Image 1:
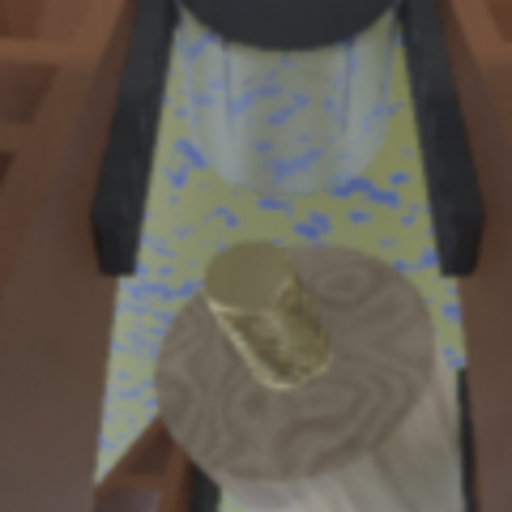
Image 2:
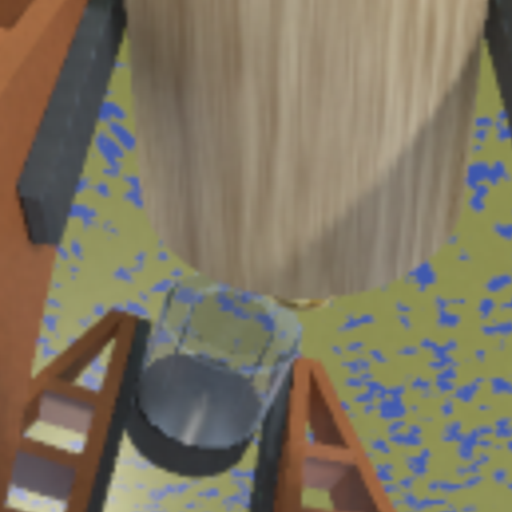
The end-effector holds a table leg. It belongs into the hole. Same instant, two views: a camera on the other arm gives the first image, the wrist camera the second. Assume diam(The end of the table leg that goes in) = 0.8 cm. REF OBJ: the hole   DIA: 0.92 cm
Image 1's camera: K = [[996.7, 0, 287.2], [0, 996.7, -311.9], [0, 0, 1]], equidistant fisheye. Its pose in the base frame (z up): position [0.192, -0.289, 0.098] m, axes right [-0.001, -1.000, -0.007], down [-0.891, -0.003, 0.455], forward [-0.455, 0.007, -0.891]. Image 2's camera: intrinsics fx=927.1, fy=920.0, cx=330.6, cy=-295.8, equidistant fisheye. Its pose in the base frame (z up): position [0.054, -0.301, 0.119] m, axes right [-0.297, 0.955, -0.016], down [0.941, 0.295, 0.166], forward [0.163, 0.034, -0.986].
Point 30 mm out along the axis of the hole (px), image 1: (287, 295)
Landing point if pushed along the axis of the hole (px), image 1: (238, 183)
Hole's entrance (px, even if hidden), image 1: (287, 119)
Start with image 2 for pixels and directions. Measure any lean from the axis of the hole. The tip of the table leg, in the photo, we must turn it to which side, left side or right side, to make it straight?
left
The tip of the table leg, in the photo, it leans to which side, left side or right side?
right
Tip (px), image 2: (301, 281)
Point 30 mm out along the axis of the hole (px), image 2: (316, 111)
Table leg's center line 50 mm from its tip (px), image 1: (371, 488)
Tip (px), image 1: (244, 274)
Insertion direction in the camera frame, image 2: [-0.30, 0.94, 0.15]
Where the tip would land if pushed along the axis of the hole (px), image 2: (261, 368)
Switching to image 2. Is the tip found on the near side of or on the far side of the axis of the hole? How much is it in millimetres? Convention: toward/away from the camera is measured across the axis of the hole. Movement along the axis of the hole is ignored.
Near side, 5.3 mm
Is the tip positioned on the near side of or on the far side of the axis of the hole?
Near side
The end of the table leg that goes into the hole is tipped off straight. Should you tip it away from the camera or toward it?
toward
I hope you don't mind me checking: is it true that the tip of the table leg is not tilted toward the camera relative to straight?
Yes
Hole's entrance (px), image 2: (233, 319)
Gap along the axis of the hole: 14.2 mm
